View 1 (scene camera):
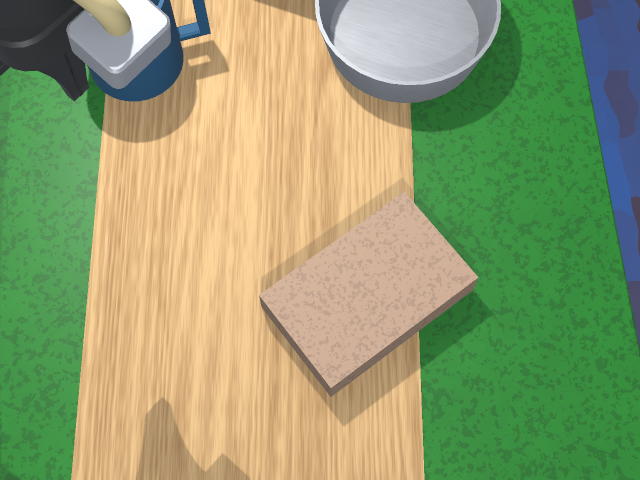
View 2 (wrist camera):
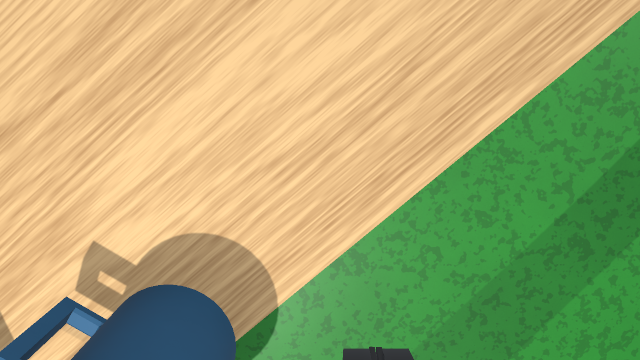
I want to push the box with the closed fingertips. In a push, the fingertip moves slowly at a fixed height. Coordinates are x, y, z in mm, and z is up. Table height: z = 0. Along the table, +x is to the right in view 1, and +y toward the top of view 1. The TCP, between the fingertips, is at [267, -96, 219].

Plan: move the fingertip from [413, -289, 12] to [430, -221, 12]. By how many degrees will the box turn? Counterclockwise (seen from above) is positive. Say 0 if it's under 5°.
0
